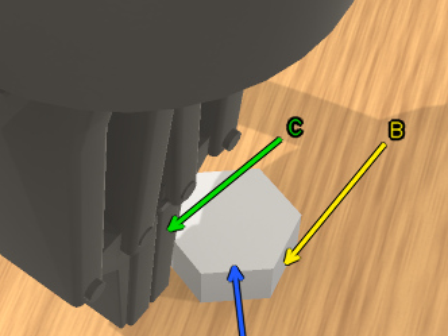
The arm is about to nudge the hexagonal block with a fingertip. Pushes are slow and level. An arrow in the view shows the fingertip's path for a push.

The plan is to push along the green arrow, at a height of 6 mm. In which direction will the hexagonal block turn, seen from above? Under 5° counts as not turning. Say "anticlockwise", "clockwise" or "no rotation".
anticlockwise

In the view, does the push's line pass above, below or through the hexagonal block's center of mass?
Above it

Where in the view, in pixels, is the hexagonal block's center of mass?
[230, 235]

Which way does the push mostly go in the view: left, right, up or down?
left
